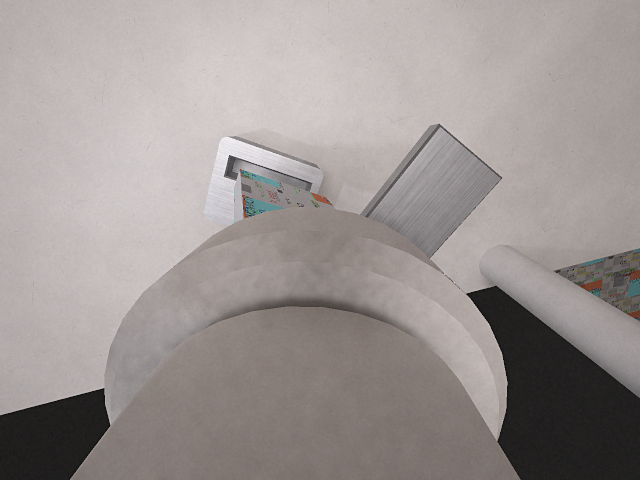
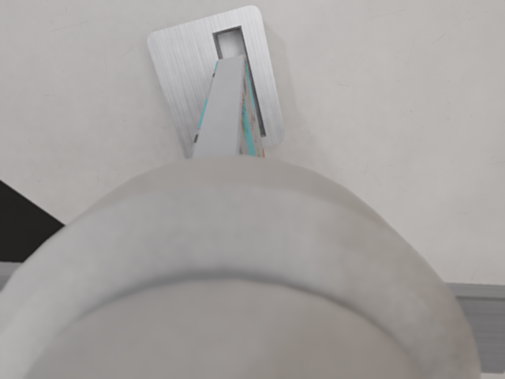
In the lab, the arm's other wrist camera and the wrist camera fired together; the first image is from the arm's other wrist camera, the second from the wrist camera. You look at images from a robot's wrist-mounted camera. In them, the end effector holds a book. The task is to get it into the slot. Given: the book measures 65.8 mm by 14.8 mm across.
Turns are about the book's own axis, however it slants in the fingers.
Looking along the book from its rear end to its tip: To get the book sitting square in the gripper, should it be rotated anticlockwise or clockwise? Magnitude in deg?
Clockwise, 14.2 degrees
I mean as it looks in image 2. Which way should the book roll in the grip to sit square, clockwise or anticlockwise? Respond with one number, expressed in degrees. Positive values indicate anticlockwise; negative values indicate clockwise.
-14.2
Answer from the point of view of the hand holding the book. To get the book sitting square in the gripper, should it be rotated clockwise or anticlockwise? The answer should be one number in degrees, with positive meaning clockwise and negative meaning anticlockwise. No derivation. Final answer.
14.2
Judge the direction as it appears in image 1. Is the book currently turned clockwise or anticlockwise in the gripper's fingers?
Anticlockwise
